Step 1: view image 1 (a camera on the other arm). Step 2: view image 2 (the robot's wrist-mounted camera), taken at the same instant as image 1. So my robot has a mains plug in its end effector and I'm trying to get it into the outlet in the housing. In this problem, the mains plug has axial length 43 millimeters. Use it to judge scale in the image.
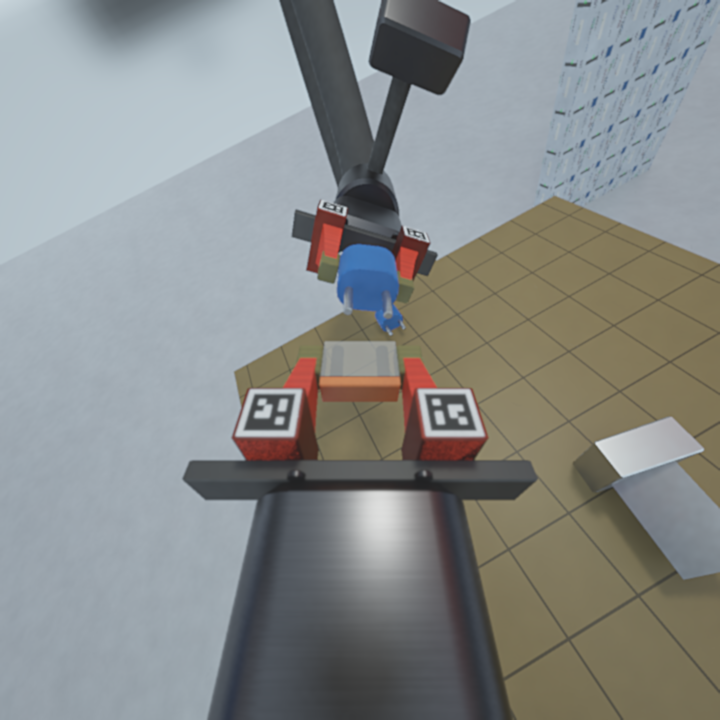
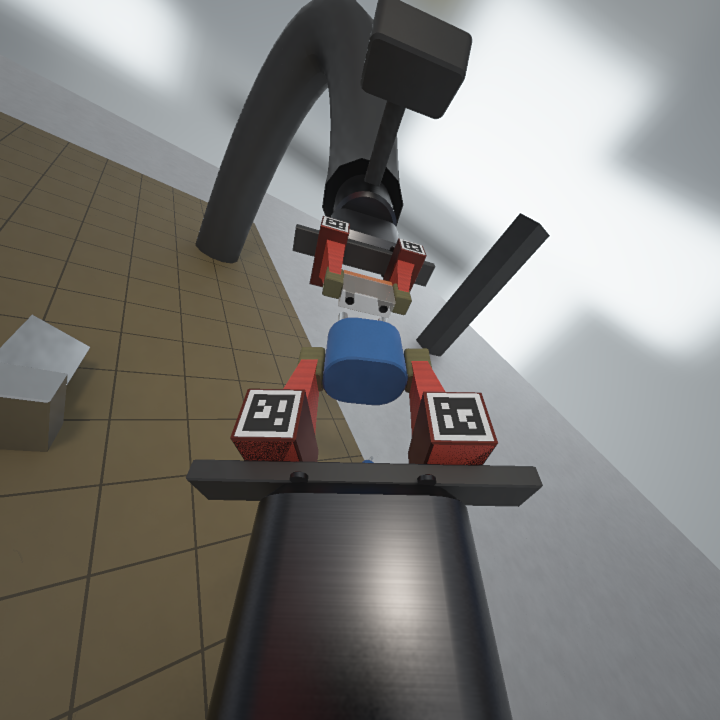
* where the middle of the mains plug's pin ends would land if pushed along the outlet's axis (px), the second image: (362, 296)
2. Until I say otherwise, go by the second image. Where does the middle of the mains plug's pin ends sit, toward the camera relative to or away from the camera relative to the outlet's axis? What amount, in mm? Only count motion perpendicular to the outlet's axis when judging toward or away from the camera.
toward, 5 mm
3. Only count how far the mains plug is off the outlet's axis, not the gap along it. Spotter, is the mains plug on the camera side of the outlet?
Yes
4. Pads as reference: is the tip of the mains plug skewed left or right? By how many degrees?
left, 2°
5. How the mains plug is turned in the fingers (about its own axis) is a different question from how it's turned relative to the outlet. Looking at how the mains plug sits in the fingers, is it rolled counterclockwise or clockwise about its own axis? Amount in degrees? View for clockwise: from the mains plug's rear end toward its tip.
clockwise, 9°
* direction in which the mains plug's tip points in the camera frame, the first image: [0.00, 0.73, -0.69]
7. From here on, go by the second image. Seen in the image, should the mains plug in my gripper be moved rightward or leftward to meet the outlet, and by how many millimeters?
Rightward, 2 mm
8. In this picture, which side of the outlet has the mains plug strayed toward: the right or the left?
It has strayed toward the left.
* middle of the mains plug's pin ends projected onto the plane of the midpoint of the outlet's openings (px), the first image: (369, 342)
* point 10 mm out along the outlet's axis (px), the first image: (359, 334)
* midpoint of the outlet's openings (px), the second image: (366, 305)
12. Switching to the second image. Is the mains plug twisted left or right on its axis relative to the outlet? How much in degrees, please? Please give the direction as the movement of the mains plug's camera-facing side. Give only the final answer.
left, 7°
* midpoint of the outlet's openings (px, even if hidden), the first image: (359, 349)
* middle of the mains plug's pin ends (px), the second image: (362, 317)
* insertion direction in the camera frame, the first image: [0.00, 0.73, -0.69]
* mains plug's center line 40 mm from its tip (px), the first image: (366, 269)
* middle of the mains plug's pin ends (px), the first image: (368, 313)
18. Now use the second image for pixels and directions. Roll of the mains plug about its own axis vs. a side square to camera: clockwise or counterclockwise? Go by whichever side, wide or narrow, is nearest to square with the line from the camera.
clockwise
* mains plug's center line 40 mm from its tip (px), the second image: (364, 377)
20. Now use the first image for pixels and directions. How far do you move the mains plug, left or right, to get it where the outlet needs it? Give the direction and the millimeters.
4 mm left
